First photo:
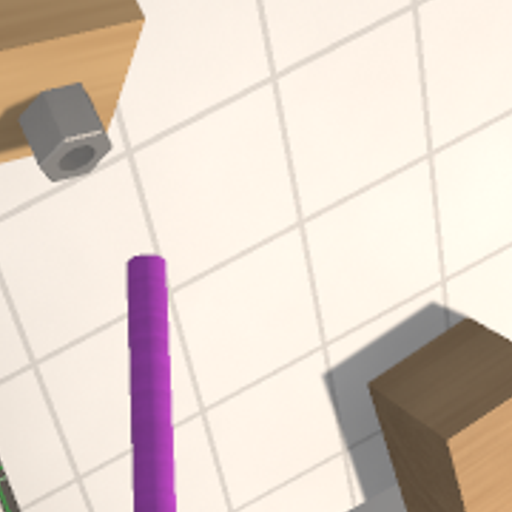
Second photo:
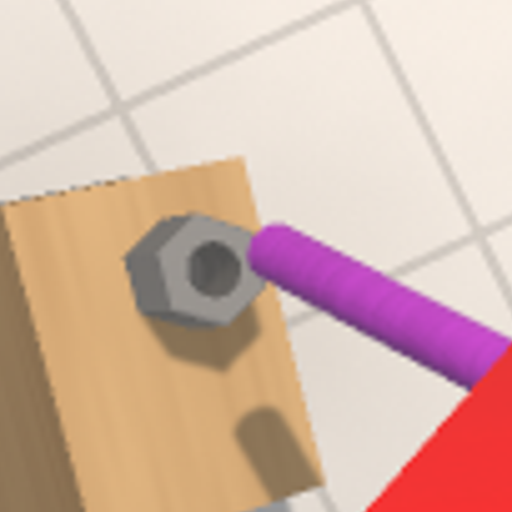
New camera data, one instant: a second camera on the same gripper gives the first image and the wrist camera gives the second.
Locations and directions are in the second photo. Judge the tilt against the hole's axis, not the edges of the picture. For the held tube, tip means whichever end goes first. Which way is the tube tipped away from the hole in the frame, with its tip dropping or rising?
rising
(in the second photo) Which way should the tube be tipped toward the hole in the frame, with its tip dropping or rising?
dropping
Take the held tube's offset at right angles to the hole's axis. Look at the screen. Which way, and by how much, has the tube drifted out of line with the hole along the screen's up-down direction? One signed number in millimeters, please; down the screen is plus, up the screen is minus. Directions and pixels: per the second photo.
-1.3 mm
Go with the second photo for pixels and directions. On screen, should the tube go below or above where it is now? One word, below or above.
below
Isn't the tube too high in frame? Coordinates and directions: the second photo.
Yes
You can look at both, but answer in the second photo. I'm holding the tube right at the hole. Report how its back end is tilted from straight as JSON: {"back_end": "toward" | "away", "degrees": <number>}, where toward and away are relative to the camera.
{"back_end": "away", "degrees": 4.5}
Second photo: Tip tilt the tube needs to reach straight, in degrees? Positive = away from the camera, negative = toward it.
+4.5°
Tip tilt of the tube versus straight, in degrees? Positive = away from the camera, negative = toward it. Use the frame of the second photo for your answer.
-4.5°
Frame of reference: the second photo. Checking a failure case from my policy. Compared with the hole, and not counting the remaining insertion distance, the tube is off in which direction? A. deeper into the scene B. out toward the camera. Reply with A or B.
B
